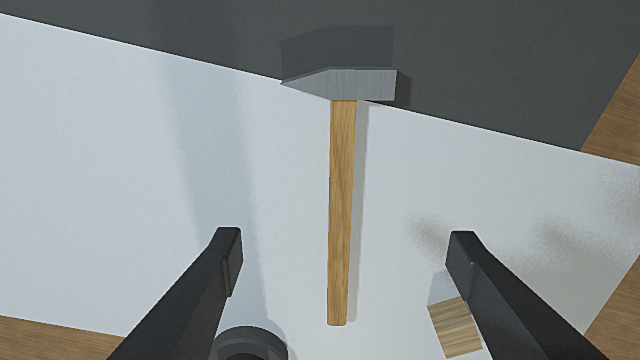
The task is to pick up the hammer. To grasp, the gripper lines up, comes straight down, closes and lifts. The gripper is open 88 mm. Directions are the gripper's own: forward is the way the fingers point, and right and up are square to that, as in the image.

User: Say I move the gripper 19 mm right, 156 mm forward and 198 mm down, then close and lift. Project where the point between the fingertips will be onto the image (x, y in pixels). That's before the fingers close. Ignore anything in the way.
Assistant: (347, 322)

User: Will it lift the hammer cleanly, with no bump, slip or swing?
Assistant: No.

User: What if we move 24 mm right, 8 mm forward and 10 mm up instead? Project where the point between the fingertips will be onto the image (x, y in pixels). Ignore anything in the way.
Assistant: (399, 219)

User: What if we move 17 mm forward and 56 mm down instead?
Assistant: (339, 318)
